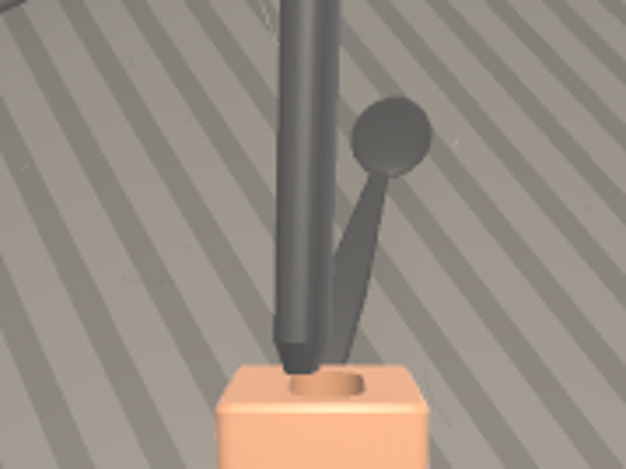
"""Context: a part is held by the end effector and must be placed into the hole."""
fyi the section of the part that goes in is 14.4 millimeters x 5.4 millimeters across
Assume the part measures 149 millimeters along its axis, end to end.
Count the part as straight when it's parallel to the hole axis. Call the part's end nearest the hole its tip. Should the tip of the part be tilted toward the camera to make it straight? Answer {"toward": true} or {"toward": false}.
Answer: {"toward": false}
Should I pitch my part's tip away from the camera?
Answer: Yes.
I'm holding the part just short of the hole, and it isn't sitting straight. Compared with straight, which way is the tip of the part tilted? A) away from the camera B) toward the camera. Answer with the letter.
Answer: B
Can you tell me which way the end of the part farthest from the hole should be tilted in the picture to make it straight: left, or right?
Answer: Left
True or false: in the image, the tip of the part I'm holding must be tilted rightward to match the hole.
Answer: True
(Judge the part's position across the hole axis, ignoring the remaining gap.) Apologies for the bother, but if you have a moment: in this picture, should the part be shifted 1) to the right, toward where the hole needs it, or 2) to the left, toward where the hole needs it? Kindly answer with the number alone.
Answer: 1
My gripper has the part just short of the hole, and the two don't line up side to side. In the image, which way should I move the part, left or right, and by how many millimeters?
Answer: Right, 3.1 mm
